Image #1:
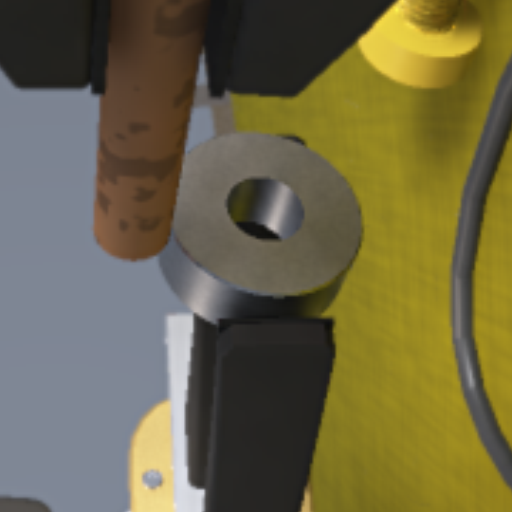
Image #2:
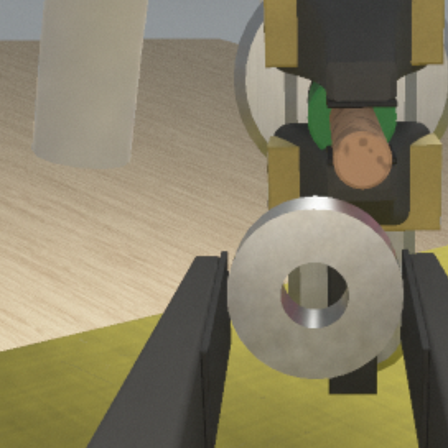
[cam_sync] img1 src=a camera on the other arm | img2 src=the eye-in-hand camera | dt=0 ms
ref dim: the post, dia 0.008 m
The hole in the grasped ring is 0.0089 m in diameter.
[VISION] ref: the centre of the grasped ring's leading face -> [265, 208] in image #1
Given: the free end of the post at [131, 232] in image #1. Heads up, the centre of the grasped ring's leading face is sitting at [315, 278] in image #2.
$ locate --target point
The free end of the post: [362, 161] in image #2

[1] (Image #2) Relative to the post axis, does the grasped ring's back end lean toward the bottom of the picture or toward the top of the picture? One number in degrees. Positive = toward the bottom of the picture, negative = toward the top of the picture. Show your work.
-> Leading end at [315, 278]
10 mm back along its center line: [314, 297]
If it were straight, that would be at [315, 298]
The difference has a component of 0.7 px toward the top of the picture
At about 7.42 px/mm, that's 0.7 / 7.42 = 0.1 mm
Its back end leans asin(0.1 / 10) = 1° that way, so its leading end points toward the bottom of the picture
Answer: -1
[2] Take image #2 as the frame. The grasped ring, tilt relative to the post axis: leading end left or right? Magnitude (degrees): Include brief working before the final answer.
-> Leading end at [315, 278]
10 mm back along its center line: [314, 297]
If it were straight, that would be at [315, 298]
The difference has a component of 1.1 px left
At about 7.73 px/mm, that's 1.1 / 7.73 = 0.1 mm
Its back end leans asin(0.1 / 10) = 1° that way, so its leading end points right
Answer: Right, 1°
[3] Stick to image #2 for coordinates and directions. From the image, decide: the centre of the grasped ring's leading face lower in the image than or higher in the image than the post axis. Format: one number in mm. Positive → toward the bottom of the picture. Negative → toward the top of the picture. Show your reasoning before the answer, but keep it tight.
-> Leading end at [315, 278], post at [362, 161]
Gap along the axis ≈ 3.9 mm
Pushed straight on, it lands at [315, 271]
Its miss has a component of 110.5 px toward the bottom of the picture
Scale that way ≈ 7.04 px/mm
Offset = 110.5 / 7.04 = 15.7 mm
Answer: 15.7
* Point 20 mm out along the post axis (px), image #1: [120, 324]
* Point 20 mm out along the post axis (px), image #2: [369, 187]
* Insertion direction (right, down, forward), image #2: [0.02, -0.27, 0.96]
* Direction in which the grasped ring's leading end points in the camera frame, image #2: [0.03, -0.26, 0.96]
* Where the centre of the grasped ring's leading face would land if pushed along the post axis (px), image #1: [271, 187]
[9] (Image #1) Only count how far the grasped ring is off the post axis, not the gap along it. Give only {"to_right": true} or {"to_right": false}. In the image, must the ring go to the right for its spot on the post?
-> {"to_right": false}
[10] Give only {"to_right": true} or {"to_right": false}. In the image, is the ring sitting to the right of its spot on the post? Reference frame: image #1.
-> {"to_right": true}
